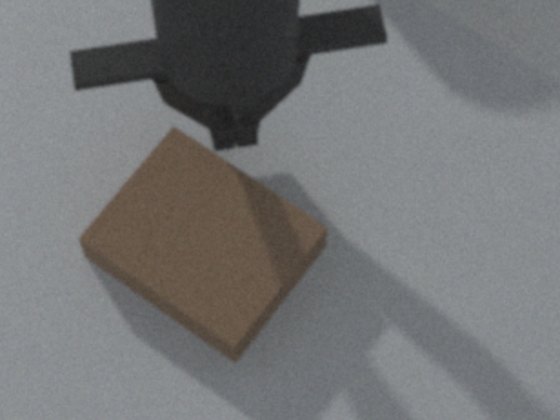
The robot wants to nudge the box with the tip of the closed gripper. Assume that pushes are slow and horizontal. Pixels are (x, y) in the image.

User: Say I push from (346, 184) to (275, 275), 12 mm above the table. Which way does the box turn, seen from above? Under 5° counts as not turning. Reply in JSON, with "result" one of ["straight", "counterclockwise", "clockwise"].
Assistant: {"result": "clockwise"}
